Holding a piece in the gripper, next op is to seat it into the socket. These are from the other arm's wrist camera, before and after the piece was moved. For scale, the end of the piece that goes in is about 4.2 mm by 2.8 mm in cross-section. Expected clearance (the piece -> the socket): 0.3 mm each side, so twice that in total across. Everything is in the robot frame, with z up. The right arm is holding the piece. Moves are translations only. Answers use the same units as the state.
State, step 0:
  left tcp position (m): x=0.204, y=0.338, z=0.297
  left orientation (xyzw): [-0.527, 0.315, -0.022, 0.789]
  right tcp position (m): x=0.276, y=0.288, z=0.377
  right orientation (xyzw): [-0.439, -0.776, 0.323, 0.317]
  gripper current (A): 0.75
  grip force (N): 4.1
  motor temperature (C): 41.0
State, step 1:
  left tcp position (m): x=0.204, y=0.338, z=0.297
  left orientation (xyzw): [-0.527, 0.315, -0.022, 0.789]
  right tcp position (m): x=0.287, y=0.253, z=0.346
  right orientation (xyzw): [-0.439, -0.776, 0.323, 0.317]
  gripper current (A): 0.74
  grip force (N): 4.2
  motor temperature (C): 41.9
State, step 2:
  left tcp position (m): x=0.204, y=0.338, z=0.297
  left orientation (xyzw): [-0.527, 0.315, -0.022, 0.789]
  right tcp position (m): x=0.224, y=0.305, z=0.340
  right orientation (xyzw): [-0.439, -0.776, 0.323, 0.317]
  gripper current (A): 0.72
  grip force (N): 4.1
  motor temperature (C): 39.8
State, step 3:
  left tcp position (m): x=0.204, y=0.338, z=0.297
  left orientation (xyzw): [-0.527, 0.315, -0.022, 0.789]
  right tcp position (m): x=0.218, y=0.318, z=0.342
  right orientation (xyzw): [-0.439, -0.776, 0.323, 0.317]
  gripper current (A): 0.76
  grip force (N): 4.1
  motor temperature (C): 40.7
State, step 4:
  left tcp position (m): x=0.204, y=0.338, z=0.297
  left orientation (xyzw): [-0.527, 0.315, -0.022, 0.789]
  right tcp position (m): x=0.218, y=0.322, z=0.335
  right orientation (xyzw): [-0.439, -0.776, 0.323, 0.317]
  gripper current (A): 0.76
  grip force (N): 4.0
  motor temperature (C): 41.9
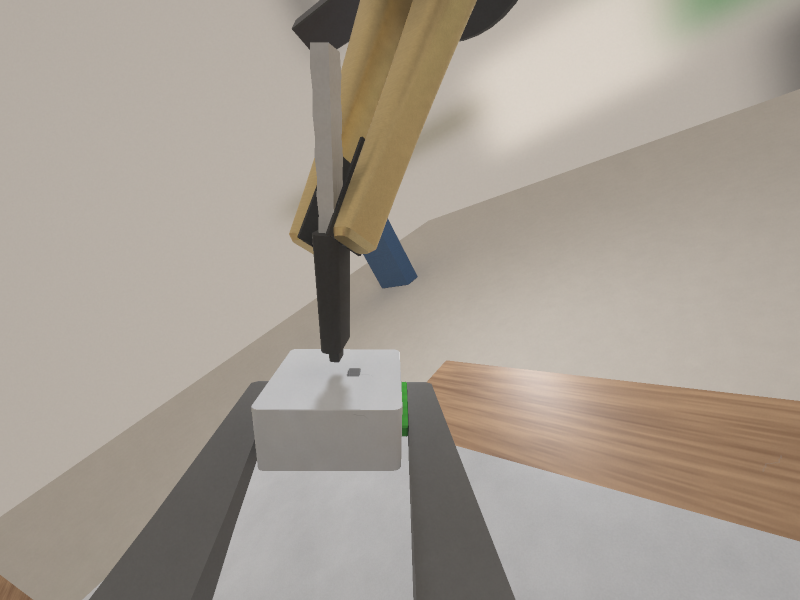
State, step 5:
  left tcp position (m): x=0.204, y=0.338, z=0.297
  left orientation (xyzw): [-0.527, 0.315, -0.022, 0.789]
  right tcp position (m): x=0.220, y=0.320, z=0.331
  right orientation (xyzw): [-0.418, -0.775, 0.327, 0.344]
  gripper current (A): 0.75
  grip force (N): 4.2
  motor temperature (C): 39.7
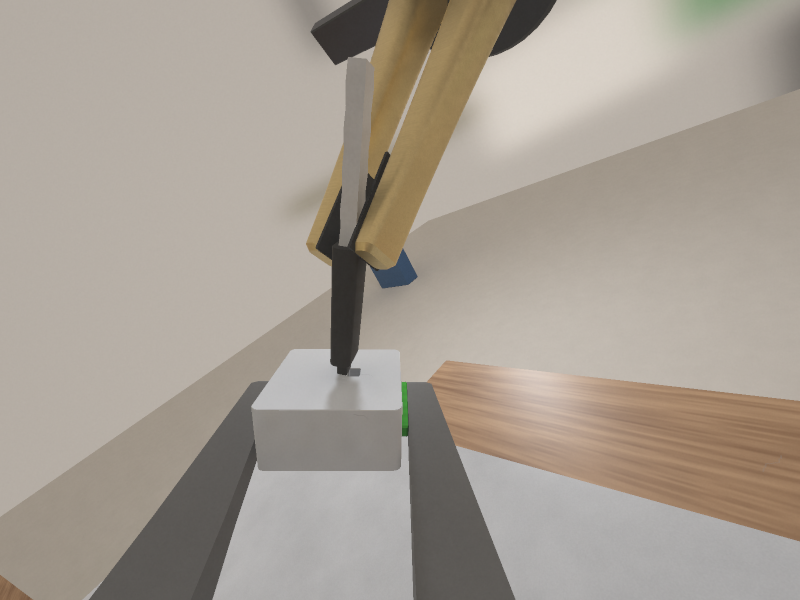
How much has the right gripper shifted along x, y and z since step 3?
x=0.002, y=0.002, z=-0.011
